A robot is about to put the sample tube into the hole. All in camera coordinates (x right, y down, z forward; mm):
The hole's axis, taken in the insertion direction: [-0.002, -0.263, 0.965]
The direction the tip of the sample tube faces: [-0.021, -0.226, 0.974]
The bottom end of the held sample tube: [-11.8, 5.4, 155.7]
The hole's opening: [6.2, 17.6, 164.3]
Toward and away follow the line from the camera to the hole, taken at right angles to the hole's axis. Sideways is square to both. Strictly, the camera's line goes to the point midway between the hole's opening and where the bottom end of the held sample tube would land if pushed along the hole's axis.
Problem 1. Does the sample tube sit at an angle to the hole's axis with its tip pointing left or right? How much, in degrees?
1 degree left

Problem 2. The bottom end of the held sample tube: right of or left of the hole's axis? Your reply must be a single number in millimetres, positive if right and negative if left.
-18.7

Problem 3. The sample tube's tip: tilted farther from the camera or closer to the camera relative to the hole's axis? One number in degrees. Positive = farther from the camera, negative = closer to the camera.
2

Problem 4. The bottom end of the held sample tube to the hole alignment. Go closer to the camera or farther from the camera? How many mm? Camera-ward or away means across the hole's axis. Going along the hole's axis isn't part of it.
13.2 mm farther
